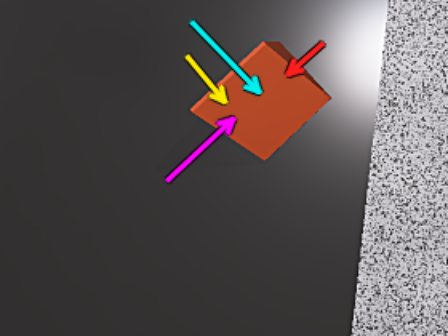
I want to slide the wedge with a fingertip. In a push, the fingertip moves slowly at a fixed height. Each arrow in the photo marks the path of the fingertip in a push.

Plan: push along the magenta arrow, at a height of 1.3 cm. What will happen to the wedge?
It slides along with almost no turn.
